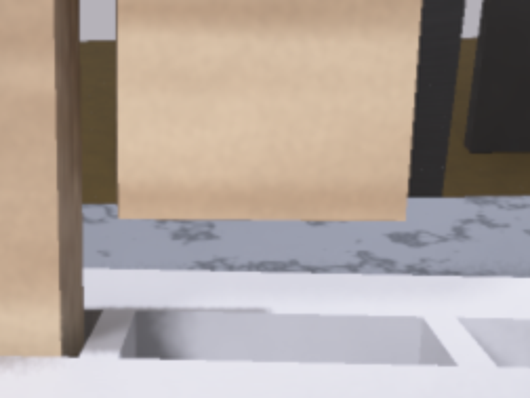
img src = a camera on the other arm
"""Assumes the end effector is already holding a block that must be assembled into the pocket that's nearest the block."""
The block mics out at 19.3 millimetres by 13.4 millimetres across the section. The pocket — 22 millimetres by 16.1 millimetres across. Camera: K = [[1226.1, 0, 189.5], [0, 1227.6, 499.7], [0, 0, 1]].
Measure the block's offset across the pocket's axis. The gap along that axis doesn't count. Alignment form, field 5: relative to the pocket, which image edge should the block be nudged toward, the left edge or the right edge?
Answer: Right edge
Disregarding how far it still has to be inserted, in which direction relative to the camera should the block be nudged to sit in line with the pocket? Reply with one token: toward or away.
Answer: toward
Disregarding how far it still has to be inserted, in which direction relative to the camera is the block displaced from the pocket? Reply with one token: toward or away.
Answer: away
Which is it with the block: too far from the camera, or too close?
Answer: Too far from the camera, 4.3 mm.
